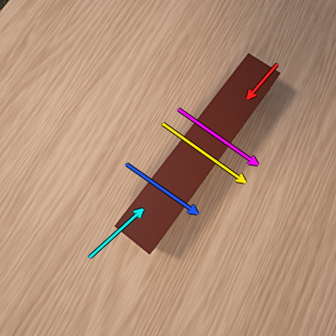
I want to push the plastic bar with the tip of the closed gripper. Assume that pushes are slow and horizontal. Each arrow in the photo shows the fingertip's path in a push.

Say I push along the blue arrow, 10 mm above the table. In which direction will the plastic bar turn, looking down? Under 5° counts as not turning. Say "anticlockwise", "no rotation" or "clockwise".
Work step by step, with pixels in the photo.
The push goes from (127, 164) to (196, 212).
In the photo, it goes mostly right.
The center of mass is at (203, 147).
The push's line passes below the center of mass.
Pushing right, below the center of mass, turns it counterclockwise.
Answer: anticlockwise
